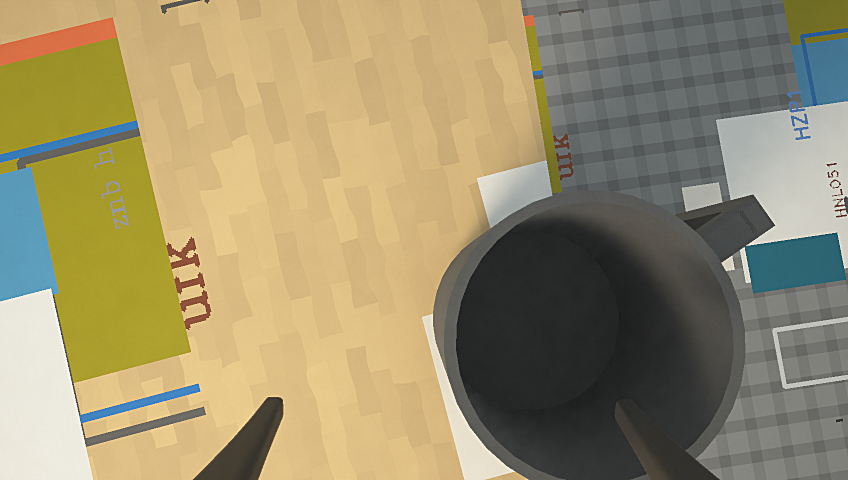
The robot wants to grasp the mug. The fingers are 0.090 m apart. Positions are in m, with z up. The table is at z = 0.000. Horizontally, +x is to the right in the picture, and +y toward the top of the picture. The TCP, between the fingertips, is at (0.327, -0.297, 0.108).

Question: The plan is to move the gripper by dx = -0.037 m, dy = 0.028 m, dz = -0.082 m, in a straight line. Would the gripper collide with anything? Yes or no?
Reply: Yes

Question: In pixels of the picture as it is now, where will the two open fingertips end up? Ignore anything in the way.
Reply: (237, 296) and (456, 298)

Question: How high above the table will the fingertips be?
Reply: 0.026 m

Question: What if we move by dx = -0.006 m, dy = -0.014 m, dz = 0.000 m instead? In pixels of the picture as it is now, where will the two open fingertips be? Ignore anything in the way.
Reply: (261, 458) and (596, 460)

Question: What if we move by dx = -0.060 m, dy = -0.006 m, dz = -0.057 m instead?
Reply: (151, 392) and (399, 393)

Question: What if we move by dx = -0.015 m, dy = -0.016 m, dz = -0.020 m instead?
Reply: (246, 445) and (544, 447)

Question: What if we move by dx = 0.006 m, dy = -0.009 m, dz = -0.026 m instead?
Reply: (320, 417) and (606, 419)

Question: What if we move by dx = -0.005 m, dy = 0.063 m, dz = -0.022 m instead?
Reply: (287, 188) and (572, 192)

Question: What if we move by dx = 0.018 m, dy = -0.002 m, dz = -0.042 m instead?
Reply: (363, 385) and (625, 387)

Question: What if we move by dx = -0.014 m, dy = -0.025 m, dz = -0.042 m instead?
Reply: (268, 455) and (533, 457)
